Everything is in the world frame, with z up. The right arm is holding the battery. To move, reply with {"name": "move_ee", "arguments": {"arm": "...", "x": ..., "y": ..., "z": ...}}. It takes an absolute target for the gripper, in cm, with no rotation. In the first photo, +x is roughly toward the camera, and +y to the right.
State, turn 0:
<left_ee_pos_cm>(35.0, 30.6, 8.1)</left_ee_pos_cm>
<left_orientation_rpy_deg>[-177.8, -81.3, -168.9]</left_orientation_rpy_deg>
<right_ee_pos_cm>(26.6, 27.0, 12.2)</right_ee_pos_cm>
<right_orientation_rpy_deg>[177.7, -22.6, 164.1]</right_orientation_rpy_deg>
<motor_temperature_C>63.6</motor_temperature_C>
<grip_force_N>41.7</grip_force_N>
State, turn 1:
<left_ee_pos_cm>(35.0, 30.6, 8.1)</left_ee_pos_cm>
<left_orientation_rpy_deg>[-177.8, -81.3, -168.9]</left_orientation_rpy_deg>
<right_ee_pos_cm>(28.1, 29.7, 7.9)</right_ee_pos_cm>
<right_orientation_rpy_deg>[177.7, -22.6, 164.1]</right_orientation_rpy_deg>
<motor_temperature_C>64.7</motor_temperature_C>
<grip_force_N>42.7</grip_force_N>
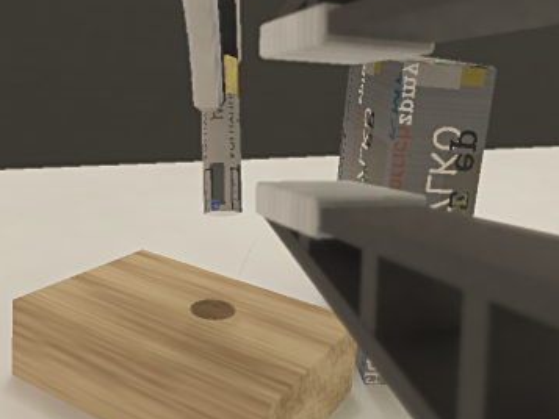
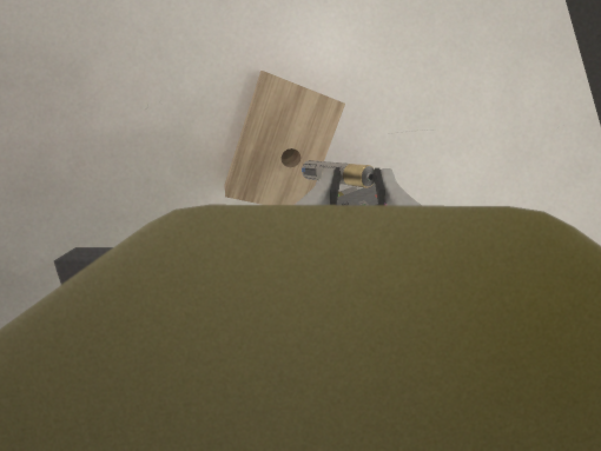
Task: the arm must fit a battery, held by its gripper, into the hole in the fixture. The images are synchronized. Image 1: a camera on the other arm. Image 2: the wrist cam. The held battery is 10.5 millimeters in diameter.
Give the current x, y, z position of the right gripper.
(28.1, 29.7, 7.9)

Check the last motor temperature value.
64.7 C

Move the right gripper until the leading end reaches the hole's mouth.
{"name": "move_ee", "arguments": {"arm": "right", "x": 28.6, "y": 29.6, "z": 5.4}}

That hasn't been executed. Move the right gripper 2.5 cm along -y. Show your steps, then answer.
Now at (28.1, 29.7, 7.9)
Move by (0.0, -2.5, 0.0)
x: 28.1 + 0.0 = 28.1
y: 29.7 - 2.5 = 27.2
z: 7.9 + 0.0 = 7.9
Final answer: {"name": "move_ee", "arguments": {"arm": "right", "x": 28.1, "y": 27.2, "z": 7.9}}
